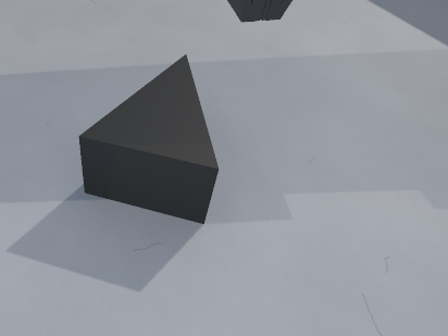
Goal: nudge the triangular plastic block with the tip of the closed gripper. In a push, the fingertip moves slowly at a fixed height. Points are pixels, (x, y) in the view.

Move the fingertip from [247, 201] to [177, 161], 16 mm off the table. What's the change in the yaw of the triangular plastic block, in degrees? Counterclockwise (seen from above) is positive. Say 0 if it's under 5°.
-22
